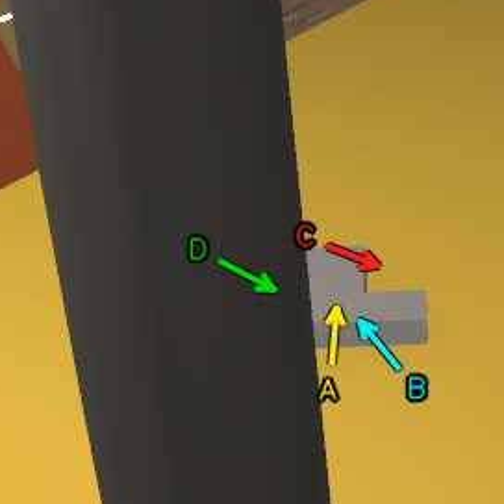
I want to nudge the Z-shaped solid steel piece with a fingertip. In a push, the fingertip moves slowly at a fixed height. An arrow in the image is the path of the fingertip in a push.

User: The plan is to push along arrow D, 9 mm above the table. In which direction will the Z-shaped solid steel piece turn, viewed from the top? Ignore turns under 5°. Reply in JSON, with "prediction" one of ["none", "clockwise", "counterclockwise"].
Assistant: {"prediction": "counterclockwise"}
